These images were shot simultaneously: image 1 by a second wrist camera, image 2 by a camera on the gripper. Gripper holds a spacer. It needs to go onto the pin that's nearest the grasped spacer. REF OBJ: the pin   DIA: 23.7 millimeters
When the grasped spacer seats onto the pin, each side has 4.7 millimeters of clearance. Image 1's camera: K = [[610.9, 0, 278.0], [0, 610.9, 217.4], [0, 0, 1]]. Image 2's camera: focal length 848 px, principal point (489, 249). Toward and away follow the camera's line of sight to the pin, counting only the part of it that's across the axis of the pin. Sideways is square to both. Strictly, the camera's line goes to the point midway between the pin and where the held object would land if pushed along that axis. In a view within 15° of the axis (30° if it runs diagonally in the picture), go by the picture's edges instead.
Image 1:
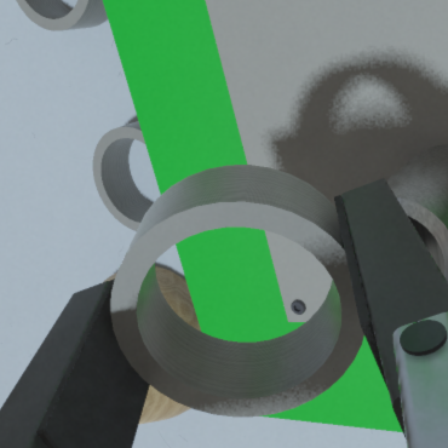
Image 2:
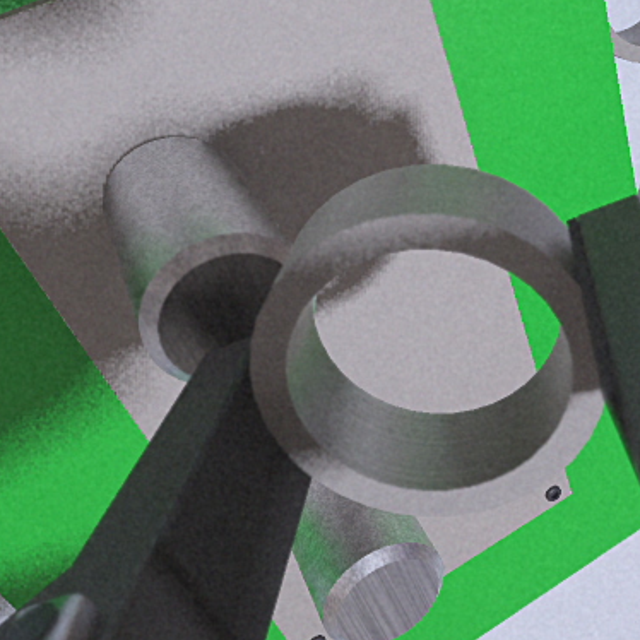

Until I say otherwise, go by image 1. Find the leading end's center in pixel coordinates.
(244, 269)

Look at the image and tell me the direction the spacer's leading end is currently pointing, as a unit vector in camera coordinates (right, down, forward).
[0.00, -0.42, 0.91]

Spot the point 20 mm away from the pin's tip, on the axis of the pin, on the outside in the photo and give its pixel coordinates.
(351, 310)

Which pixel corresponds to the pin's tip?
(391, 261)

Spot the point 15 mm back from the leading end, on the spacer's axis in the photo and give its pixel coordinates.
(239, 314)

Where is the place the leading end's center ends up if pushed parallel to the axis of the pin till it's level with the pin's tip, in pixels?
(277, 243)

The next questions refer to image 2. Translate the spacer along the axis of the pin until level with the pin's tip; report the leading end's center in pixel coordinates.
(399, 268)

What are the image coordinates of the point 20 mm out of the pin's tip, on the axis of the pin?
(276, 401)

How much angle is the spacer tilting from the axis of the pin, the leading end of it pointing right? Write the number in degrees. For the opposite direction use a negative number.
24.2

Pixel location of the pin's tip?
(235, 319)

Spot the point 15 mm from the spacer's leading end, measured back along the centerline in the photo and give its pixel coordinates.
(430, 373)

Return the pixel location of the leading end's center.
(437, 310)

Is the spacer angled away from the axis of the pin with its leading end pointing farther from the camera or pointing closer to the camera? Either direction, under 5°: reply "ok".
Farther

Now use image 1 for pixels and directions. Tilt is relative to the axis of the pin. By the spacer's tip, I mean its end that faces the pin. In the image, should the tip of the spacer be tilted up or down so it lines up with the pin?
down

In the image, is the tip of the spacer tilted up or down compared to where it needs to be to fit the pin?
up
